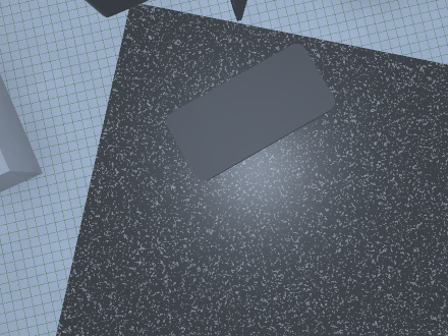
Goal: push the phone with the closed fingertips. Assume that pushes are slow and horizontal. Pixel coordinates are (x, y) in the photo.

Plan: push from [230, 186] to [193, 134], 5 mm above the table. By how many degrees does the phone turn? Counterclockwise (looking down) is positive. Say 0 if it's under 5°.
-28
